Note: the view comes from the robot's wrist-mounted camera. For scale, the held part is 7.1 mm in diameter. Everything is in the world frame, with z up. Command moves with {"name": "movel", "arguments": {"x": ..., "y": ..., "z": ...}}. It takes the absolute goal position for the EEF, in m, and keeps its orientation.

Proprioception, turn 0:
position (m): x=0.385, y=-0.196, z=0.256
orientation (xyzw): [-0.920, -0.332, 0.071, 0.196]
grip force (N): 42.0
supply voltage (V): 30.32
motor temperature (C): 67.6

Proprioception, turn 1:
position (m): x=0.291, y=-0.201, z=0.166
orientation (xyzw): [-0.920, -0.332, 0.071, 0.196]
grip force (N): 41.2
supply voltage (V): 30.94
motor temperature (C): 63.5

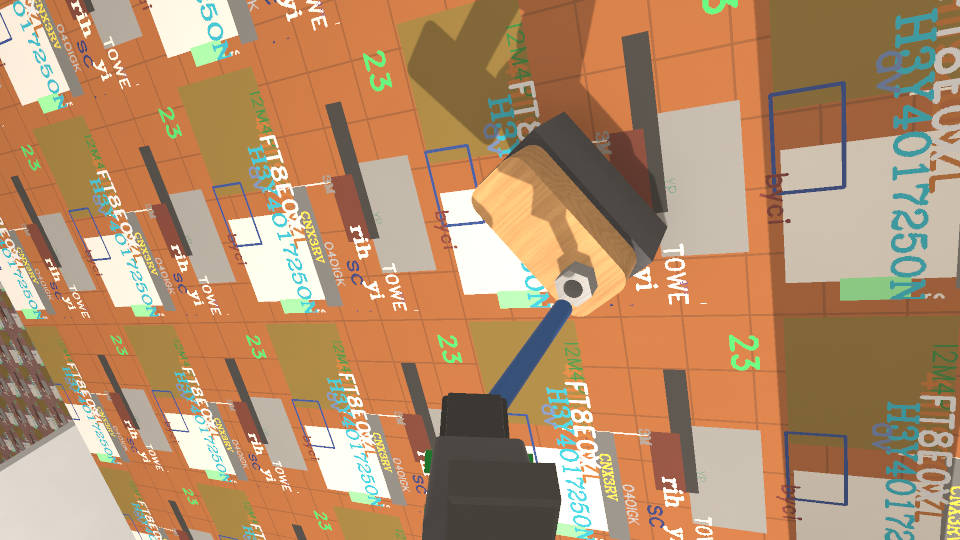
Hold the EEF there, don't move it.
{"name": "movel", "arguments": {"x": 0.291, "y": -0.201, "z": 0.166}}

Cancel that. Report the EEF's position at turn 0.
x=0.385, y=-0.196, z=0.256

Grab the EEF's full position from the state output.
x=0.291, y=-0.201, z=0.166

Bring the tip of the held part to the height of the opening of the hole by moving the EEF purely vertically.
{"name": "movel", "arguments": {"x": 0.291, "y": -0.201, "z": 0.150}}
